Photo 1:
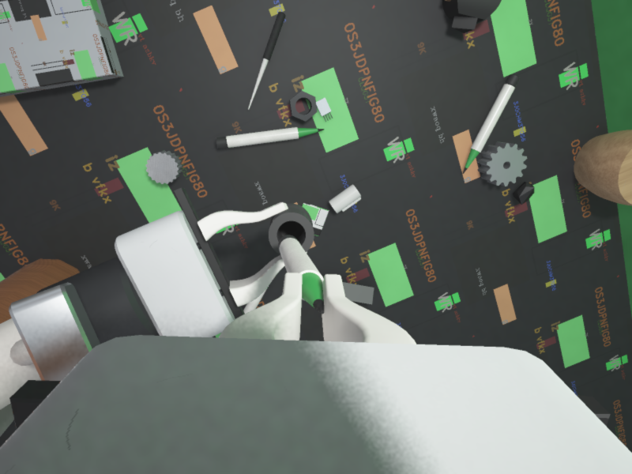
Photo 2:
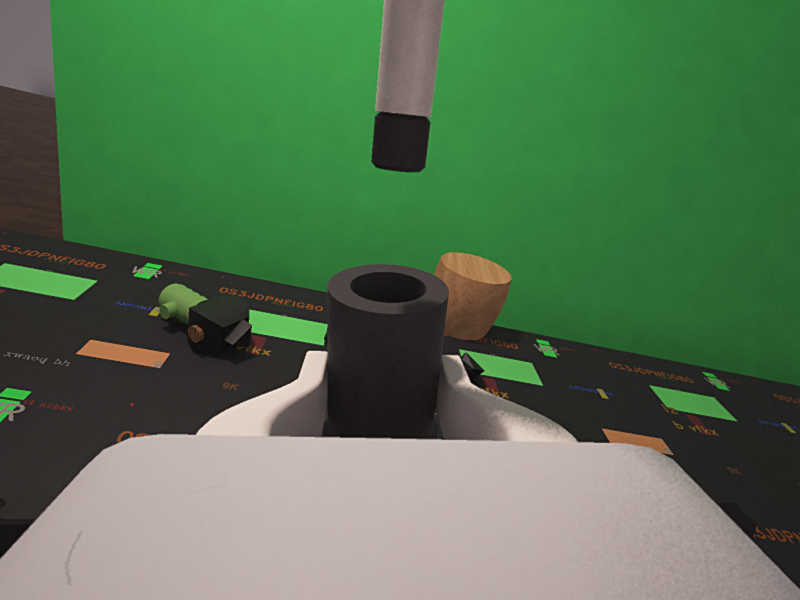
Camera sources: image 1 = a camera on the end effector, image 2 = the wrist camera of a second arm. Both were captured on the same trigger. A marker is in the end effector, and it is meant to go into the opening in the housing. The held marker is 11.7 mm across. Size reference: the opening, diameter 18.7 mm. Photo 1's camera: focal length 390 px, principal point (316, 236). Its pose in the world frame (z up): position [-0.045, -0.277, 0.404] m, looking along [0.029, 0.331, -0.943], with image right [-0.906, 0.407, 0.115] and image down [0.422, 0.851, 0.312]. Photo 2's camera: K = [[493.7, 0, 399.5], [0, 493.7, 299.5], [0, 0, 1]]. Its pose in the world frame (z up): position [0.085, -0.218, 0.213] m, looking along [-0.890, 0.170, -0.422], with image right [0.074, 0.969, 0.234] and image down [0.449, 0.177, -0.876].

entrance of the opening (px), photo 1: (291, 235)
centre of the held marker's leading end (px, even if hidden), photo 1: (288, 244)
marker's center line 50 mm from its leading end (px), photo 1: (298, 264)
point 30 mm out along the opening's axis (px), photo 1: (291, 242)
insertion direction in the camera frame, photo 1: [-0.06, -0.15, 0.99]
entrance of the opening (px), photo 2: (388, 286)
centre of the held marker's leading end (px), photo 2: (397, 169)
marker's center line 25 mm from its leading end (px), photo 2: (410, 39)
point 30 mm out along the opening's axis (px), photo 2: (395, 160)
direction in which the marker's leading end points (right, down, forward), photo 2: [-0.10, 0.93, 0.34]
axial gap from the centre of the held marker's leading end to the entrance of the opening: 28.5 mm
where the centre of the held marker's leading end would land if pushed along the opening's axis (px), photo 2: (390, 290)
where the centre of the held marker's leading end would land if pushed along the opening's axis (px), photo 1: (288, 237)
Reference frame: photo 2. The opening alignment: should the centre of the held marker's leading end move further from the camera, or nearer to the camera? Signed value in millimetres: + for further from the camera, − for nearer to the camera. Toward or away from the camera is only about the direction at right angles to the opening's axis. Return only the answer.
2.2
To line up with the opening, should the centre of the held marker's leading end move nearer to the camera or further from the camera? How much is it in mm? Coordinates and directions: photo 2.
further, 2.2 mm
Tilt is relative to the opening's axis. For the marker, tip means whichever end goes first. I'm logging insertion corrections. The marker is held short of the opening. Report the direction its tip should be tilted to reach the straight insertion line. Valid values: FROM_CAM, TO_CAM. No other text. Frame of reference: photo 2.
FROM_CAM
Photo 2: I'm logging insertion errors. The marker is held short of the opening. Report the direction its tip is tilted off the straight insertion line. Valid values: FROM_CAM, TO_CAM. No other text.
TO_CAM
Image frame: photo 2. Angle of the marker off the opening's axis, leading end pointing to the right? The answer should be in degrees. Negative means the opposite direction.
-2
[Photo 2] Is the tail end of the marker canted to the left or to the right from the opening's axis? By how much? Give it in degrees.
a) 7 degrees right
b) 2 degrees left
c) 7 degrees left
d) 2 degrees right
d
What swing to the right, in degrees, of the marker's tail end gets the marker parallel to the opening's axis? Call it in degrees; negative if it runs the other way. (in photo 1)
-6
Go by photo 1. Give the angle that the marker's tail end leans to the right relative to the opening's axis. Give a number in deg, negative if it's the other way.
6
